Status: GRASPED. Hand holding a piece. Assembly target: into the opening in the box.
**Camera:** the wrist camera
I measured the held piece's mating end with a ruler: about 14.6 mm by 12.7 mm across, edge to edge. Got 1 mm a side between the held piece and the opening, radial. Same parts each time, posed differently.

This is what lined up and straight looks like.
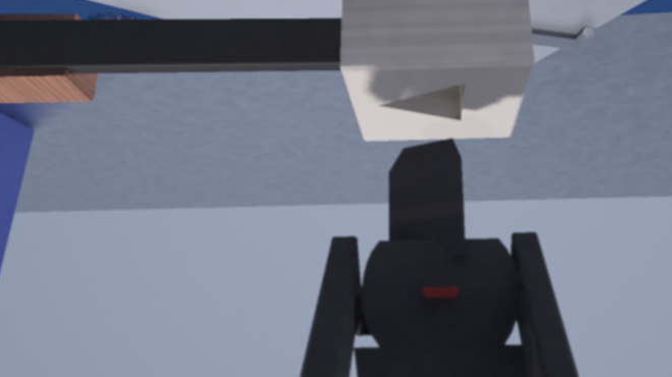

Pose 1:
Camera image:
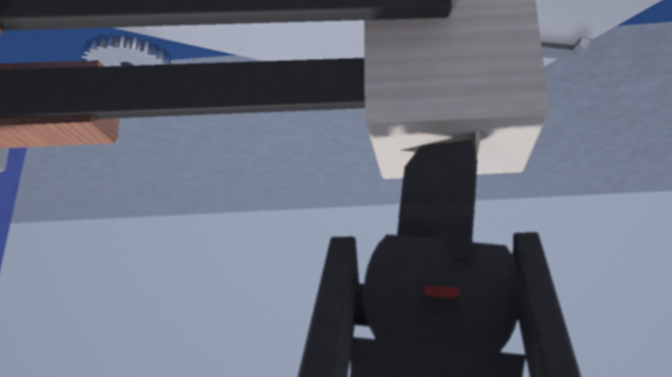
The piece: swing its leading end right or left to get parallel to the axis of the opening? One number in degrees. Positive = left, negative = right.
8

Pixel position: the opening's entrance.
x=452, y=147

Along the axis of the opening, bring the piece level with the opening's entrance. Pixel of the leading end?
x=452, y=132

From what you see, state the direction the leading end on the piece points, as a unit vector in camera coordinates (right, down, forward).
[0.10, -0.92, 0.37]

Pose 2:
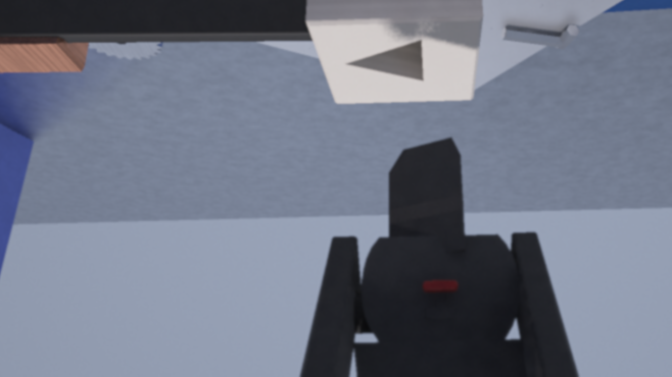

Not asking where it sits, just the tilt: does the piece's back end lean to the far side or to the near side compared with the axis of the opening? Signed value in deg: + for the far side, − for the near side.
-3

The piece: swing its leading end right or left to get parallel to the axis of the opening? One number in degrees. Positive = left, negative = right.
0

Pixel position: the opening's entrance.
x=396, y=62

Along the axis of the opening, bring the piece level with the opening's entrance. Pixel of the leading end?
x=432, y=52

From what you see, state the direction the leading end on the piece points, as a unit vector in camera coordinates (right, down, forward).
[-0.02, -0.90, 0.44]

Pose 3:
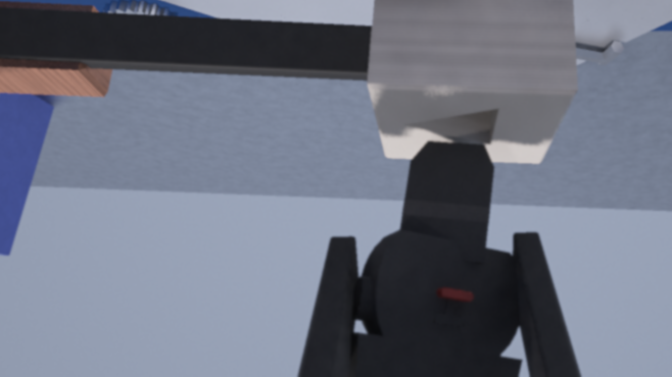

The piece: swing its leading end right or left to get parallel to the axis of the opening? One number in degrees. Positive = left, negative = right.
6

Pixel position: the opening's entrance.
x=464, y=126

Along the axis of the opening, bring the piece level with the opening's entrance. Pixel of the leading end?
x=458, y=137

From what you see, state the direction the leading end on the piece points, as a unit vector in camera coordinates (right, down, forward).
[0.14, -0.92, 0.37]

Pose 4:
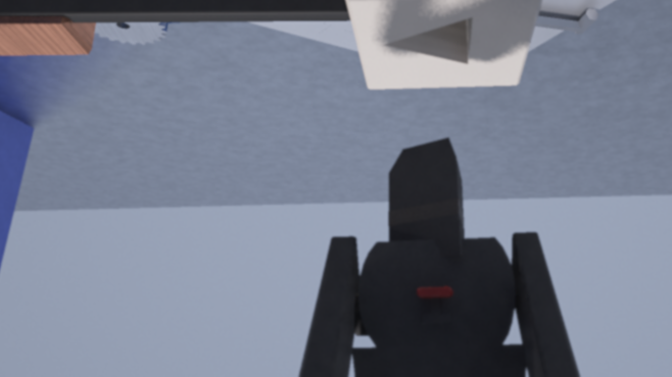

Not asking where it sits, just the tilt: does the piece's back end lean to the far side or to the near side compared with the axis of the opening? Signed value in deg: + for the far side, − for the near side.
0

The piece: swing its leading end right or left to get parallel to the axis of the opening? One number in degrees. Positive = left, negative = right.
0

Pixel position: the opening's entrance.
x=441, y=43

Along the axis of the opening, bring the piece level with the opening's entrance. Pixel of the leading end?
x=432, y=61

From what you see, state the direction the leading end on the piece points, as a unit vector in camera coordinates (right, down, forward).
[-0.02, -0.93, 0.38]

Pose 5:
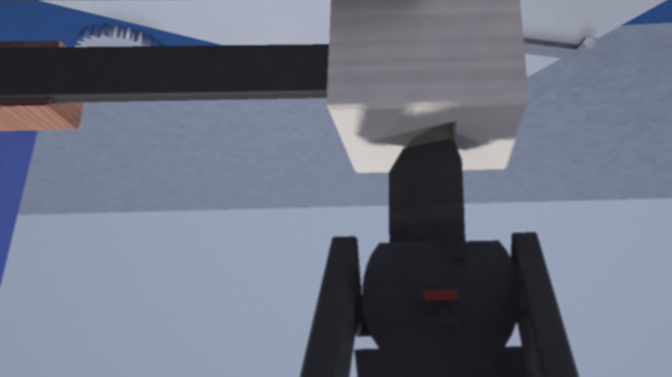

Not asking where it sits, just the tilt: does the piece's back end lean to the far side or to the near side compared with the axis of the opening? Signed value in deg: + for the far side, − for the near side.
2

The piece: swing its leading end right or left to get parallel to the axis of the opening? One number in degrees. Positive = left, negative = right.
0

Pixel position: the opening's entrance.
x=426, y=139

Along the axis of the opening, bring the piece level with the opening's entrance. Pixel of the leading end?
x=435, y=140

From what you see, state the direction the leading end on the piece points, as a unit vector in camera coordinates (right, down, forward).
[-0.02, -0.94, 0.34]

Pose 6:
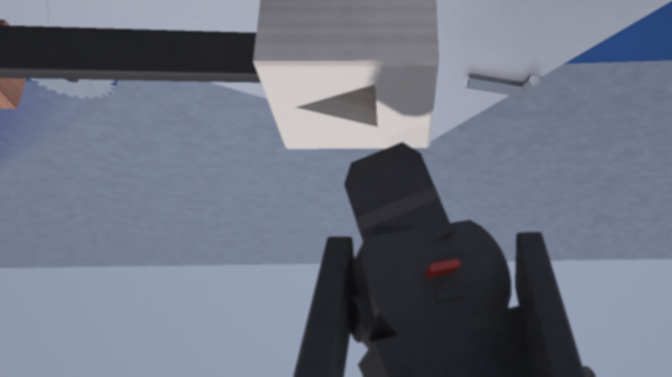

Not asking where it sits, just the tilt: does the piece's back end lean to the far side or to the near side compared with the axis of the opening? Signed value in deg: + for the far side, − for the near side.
-10

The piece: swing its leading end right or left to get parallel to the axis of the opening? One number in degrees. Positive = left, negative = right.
-18

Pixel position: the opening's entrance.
x=349, y=107

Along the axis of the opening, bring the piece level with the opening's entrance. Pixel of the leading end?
x=380, y=109

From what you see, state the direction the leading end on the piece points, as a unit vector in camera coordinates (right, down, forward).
[-0.33, -0.77, 0.55]

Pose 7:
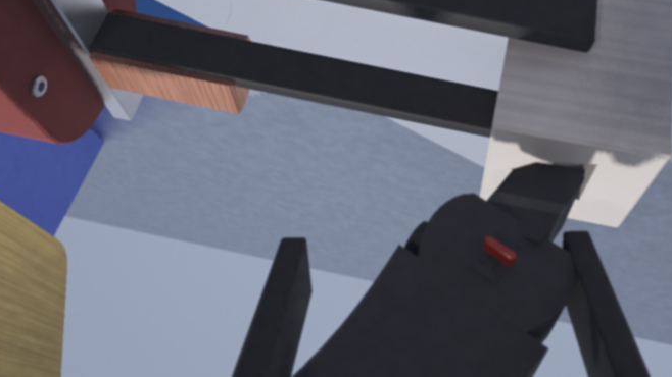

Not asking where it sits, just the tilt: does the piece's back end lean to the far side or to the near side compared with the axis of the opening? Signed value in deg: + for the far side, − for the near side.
-19

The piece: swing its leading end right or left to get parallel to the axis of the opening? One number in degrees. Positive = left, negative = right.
22

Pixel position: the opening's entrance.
x=561, y=178

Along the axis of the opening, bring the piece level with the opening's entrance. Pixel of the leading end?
x=565, y=163

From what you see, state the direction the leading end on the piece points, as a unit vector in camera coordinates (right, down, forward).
[0.59, -0.54, 0.60]
